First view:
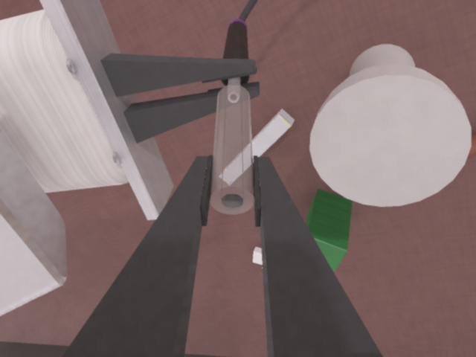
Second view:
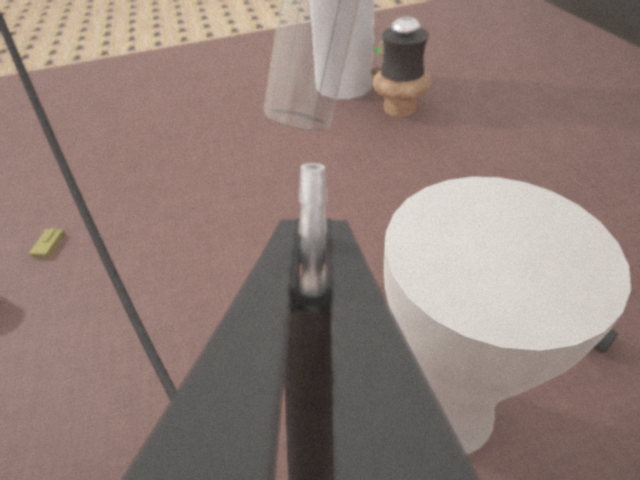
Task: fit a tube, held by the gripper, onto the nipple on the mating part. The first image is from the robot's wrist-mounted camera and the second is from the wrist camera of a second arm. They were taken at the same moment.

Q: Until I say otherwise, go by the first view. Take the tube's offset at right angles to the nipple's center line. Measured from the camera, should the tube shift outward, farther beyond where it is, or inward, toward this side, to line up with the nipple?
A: Outward
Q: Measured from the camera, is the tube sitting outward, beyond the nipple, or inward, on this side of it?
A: Inward
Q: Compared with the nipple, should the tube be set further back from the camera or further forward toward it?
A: Further back
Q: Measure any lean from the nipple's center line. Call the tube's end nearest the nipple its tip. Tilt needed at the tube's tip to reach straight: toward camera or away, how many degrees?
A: Away, 12°
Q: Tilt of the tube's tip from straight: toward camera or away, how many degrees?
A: Toward, 12°
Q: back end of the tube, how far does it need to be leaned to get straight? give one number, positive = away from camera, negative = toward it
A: -12°
